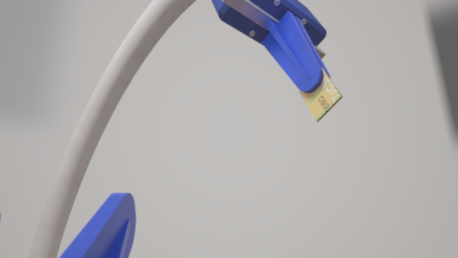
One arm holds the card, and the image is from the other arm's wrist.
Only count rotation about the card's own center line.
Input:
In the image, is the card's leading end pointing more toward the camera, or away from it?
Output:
Toward
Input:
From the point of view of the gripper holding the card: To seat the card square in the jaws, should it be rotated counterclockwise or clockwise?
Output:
Counterclockwise
